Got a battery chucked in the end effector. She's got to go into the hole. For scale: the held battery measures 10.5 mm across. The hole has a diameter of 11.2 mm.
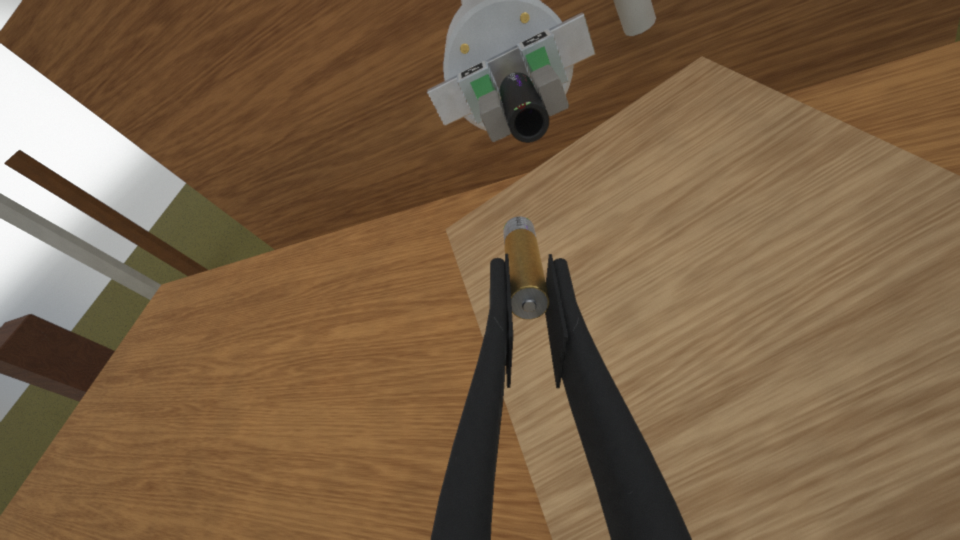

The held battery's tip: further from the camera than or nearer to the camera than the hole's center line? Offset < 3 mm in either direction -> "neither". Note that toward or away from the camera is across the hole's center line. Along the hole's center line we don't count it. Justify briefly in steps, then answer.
Tip at (518, 230), hole at (529, 123)
Gap along the axis ≈ 49.8 mm
Pushed straight in, it lands at (506, 169)
Its miss has a component of 37.2 px further from the camera
Scale that way ≈ 2.3 px/mm
Offset = 37.2 / 2.3 = 16.2 mm
So: further
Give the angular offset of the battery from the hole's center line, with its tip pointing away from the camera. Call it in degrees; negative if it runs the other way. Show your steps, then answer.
If it were straight, the battery would be seen about 32° from end-on
It's seen about 25° from end-on
Its back end leans 32 - 25 = 7° nearer to the camera, so its tip points further from the camera
So: 7
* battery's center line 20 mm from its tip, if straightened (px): (526, 264)
